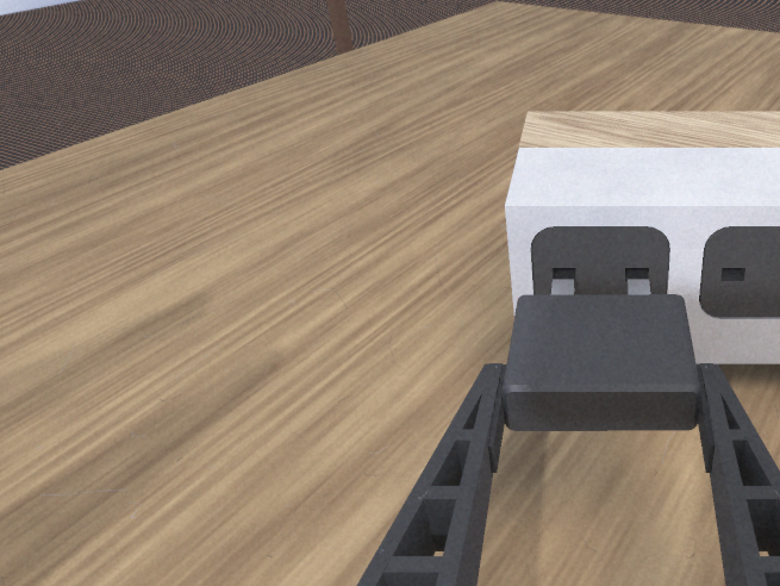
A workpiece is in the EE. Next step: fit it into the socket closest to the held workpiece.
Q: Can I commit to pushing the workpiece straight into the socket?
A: Yes. It's lined up and straight, so guide it straight in.
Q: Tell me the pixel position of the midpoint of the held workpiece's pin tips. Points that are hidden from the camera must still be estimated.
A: (600, 283)
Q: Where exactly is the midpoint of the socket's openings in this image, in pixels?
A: (600, 274)
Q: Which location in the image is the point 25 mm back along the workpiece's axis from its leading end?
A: (601, 334)
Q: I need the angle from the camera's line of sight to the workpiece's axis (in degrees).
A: 33
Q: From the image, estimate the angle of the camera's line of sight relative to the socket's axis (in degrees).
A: 32
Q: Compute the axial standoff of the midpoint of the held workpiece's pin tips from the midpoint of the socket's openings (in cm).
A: 0.5
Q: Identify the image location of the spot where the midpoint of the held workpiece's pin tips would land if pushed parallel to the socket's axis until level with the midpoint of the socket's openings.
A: (600, 274)
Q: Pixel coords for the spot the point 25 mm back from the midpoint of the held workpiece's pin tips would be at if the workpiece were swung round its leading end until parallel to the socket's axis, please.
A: (600, 334)
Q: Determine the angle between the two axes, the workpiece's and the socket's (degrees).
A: 0
